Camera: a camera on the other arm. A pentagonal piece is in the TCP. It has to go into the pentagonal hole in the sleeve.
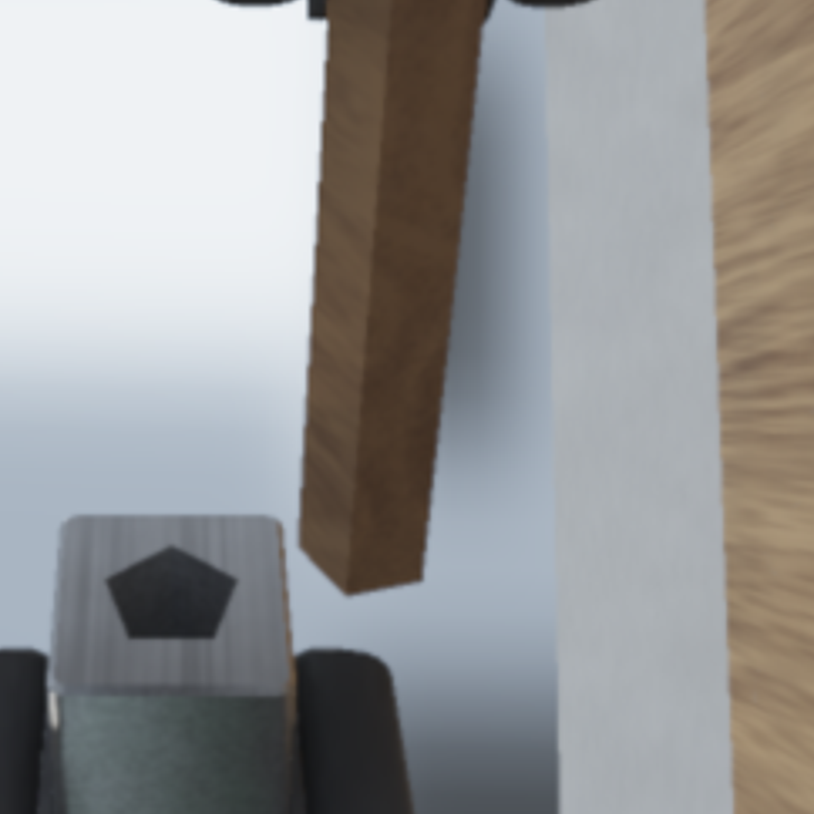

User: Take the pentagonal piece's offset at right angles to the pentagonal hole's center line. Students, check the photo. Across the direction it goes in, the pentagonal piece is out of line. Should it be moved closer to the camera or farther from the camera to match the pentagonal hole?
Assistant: Farther

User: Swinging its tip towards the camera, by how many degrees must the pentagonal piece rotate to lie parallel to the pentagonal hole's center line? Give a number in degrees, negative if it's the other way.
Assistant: 1

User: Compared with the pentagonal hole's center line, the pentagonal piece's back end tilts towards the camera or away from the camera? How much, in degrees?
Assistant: towards, 1°

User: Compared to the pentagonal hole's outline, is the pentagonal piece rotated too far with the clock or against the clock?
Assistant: against

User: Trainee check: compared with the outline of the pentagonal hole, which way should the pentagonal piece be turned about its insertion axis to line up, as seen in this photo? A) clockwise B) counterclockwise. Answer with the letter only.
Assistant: A

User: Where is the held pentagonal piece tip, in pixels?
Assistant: (364, 554)

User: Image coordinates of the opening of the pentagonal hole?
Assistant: (171, 595)

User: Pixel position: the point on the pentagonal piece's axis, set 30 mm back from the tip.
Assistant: (402, 103)

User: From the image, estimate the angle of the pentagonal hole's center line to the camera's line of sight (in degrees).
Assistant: 45°

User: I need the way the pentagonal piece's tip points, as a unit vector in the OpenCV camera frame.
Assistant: [0.00, 0.86, 0.51]

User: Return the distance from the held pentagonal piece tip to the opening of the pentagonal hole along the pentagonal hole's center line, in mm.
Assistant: 6 mm

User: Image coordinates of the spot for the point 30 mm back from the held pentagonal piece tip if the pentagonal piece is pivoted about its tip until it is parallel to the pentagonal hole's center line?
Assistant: (399, 98)

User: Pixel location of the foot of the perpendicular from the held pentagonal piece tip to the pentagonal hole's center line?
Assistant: (171, 518)

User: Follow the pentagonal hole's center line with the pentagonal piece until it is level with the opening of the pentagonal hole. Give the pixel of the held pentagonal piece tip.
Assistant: (358, 632)
